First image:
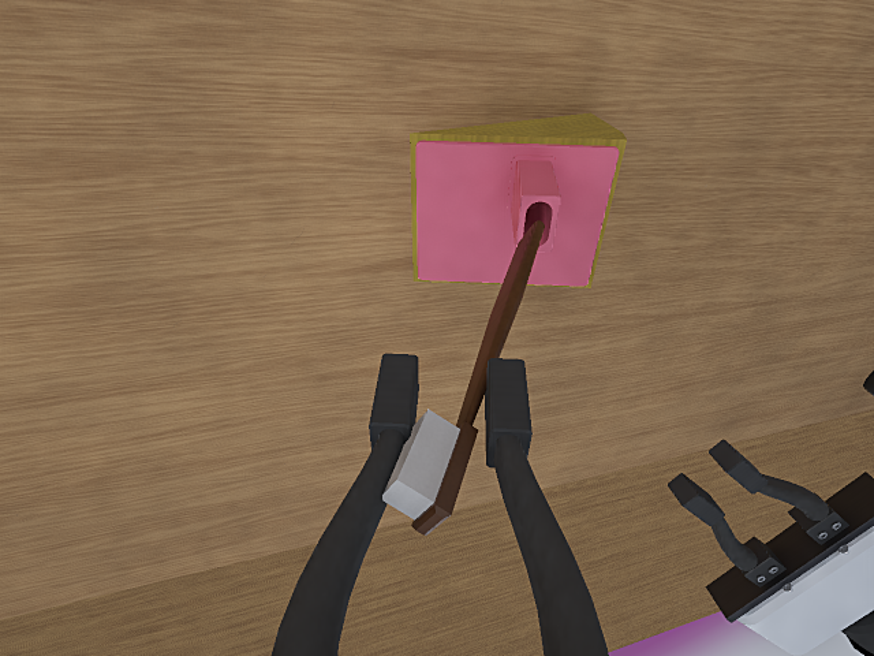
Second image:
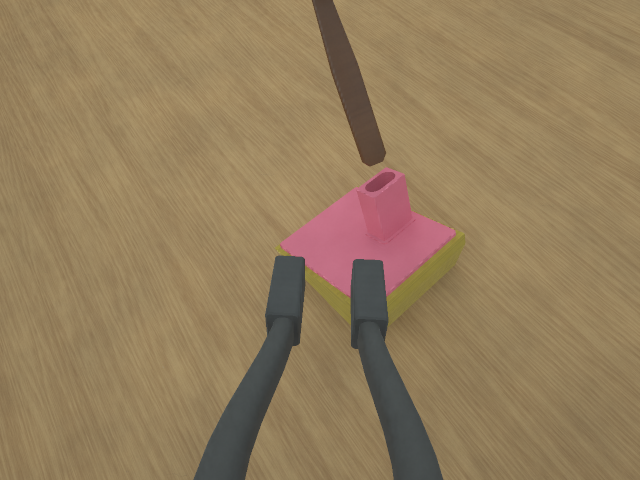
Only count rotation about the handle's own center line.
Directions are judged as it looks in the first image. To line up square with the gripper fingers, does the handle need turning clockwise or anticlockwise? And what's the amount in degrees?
28° anticlockwise
